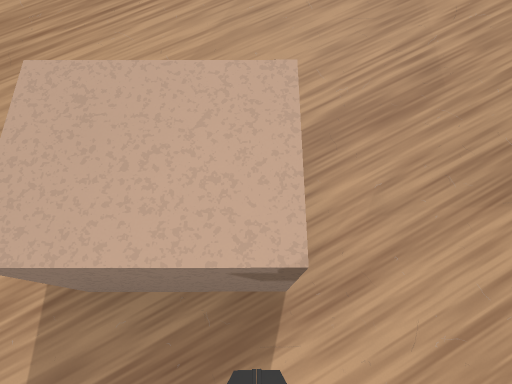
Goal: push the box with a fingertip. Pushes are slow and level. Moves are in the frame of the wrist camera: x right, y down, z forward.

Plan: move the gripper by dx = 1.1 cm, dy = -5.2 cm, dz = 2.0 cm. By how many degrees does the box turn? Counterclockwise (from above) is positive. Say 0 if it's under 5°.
19
